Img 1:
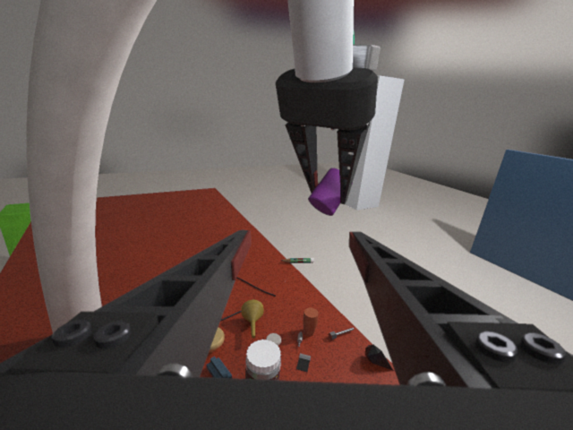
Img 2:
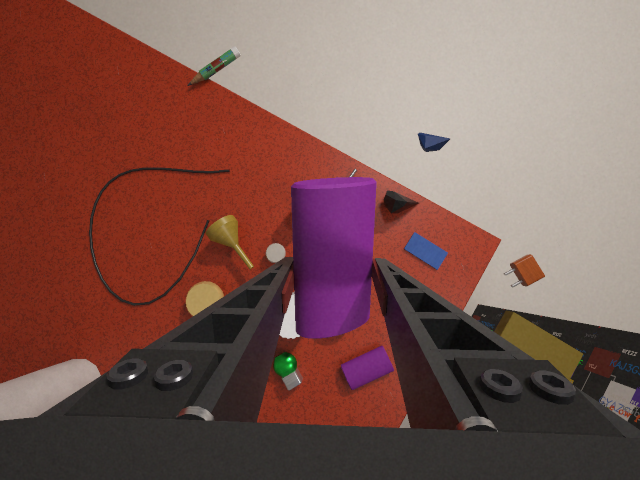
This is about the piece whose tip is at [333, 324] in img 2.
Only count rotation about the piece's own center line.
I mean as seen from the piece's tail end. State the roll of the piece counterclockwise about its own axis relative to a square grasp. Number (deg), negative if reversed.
30
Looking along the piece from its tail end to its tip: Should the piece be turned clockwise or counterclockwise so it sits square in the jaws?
clockwise
